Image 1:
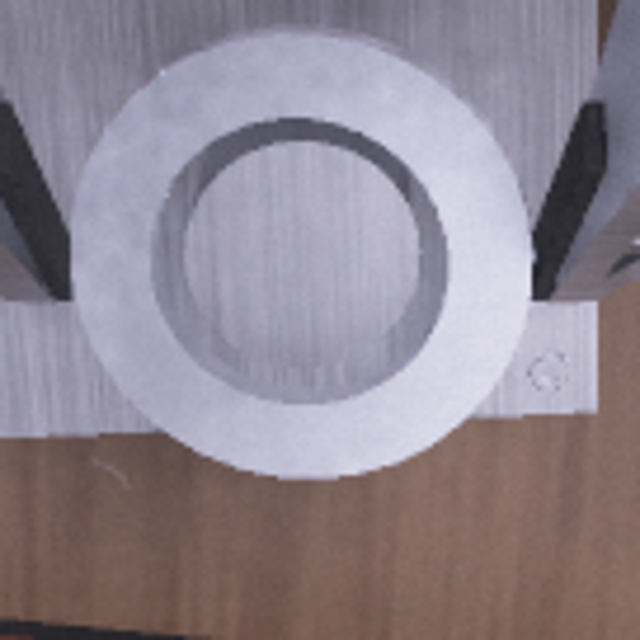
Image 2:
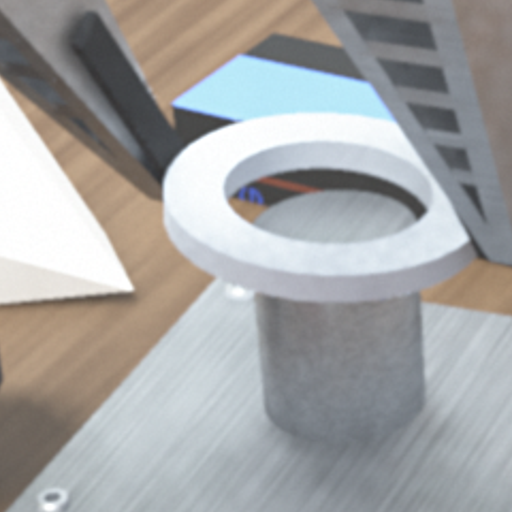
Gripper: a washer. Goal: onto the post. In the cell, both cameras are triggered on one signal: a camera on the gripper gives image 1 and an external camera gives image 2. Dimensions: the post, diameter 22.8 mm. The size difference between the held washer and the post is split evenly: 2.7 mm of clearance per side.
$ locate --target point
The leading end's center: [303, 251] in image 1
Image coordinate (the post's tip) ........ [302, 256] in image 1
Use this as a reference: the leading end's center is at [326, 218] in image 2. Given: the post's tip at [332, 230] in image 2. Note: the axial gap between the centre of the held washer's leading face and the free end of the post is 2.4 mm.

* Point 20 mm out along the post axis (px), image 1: [299, 322]
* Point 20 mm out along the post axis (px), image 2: [323, 95]
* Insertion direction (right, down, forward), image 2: [0.07, 0.82, 0.56]
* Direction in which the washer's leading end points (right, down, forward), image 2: [-0.04, 0.81, 0.58]
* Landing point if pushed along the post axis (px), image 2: [327, 234]
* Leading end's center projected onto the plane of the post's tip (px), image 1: [303, 244]
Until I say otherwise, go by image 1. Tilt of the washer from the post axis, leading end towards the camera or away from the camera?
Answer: Towards
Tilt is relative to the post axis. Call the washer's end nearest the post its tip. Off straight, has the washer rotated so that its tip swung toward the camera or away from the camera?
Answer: Toward the camera
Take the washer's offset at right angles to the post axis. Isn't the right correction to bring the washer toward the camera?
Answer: No
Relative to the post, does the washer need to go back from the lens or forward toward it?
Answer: Back from the lens, 1.2 mm.
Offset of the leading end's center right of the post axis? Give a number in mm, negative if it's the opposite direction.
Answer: 0.1
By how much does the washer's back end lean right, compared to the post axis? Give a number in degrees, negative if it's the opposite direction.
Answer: -6
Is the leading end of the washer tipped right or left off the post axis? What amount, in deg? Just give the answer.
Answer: Right, 6°
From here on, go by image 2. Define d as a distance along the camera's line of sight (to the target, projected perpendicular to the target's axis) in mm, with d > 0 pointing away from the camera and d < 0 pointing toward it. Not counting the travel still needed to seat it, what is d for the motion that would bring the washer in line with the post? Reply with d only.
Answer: 1.0
